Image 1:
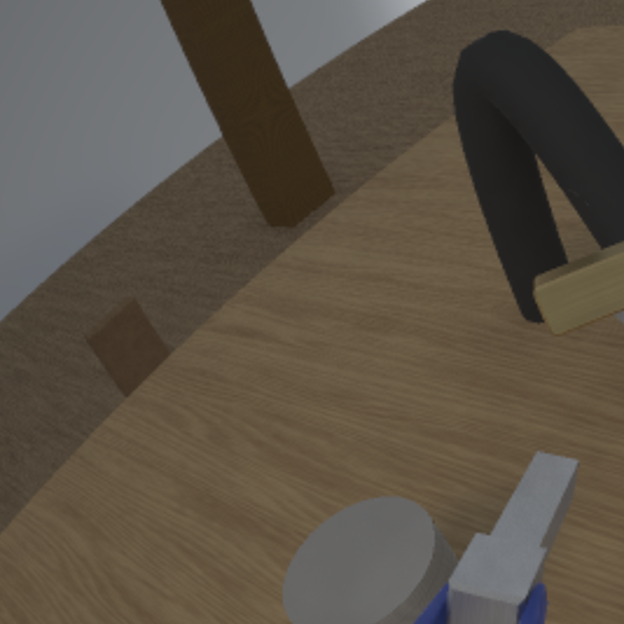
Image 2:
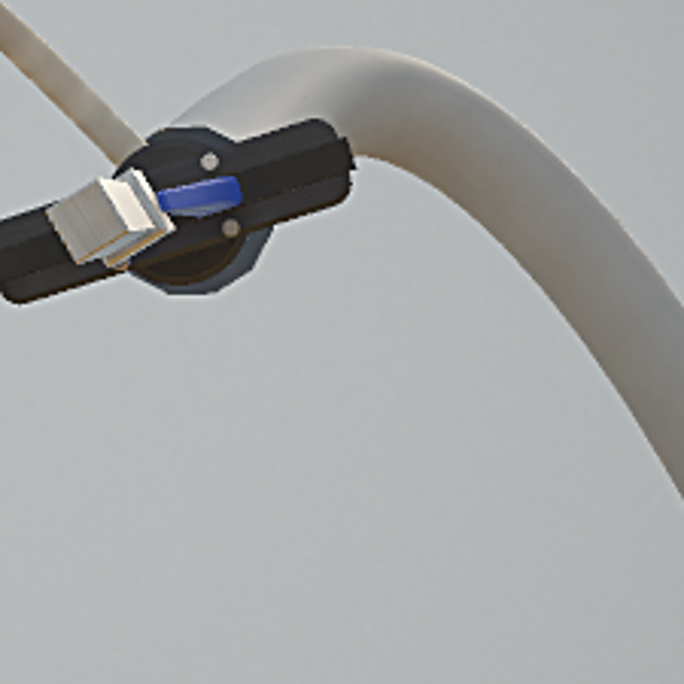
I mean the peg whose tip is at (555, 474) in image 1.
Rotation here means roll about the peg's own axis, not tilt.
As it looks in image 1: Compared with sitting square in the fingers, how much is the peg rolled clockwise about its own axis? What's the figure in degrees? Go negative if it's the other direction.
14

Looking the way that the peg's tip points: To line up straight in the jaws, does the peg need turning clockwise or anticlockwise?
anticlockwise

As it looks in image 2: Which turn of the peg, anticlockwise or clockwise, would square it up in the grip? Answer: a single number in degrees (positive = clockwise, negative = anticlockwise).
14
